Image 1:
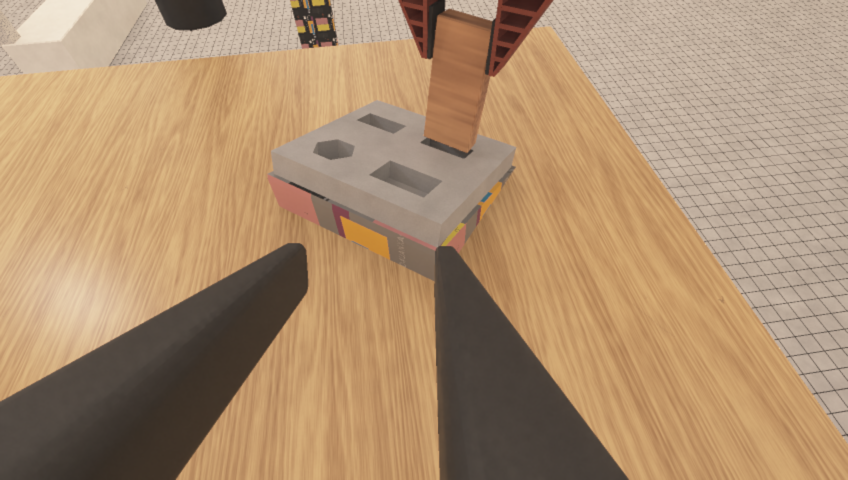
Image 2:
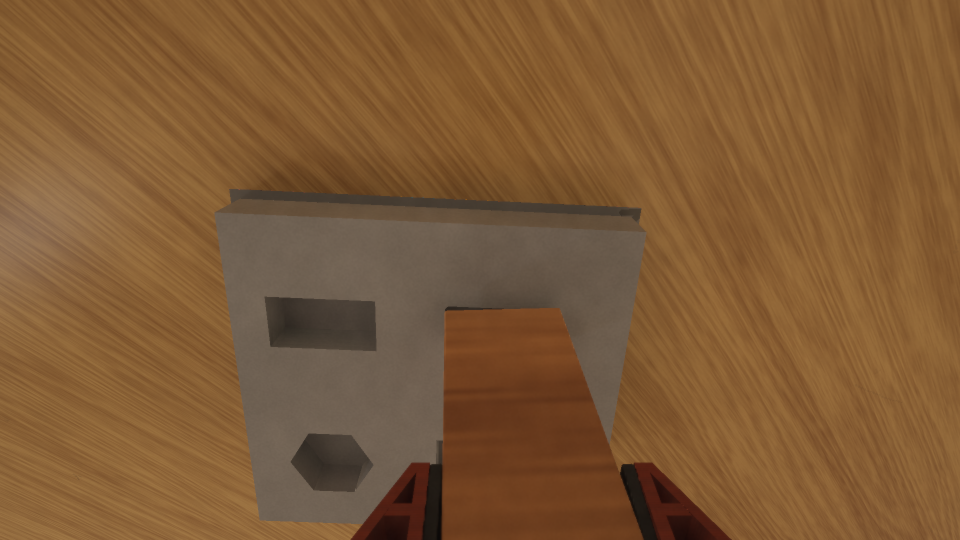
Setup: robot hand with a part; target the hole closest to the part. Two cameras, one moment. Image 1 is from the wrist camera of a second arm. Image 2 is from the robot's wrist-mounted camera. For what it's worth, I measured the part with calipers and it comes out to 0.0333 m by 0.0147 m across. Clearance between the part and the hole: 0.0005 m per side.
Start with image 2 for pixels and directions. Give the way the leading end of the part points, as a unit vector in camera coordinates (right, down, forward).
[-0.05, -0.46, 0.88]
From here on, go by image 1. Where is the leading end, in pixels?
(449, 140)
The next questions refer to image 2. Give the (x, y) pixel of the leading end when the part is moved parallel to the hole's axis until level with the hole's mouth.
(501, 323)
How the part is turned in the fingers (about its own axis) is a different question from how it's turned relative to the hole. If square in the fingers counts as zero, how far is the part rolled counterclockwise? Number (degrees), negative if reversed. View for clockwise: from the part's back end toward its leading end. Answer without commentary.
0
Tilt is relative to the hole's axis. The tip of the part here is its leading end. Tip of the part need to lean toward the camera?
No
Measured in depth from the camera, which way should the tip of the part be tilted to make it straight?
Away from the camera
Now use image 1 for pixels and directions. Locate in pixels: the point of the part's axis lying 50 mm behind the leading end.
(461, 68)
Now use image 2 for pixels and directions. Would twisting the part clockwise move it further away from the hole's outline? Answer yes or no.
No
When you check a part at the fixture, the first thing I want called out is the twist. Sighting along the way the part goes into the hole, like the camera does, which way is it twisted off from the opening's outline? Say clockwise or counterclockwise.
counterclockwise
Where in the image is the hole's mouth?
(501, 332)
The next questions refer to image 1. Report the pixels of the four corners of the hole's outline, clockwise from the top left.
(419, 142), (430, 135), (474, 150), (464, 159)
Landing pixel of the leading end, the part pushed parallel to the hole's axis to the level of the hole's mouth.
(448, 144)
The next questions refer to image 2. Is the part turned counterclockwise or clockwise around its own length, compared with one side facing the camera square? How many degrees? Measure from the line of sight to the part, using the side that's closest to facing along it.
Clockwise, 9°
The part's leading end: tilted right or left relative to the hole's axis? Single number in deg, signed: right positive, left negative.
-3
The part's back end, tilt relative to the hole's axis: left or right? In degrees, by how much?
Right, 3°
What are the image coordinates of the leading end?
(501, 328)
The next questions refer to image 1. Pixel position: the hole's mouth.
(446, 146)
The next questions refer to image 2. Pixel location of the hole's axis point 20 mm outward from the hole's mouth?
(504, 368)
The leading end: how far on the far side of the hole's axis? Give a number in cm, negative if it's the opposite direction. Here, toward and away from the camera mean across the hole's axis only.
-0.30
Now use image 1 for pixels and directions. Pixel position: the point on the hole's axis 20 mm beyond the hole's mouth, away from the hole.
(451, 118)
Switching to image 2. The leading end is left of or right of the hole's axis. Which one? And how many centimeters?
Right, 0.03 cm
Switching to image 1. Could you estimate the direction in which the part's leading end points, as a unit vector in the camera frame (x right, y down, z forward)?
[-0.10, 0.68, 0.72]
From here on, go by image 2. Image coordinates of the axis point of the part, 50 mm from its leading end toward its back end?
(524, 465)
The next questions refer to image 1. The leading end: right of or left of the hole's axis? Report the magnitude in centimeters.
Right, 0.11 cm
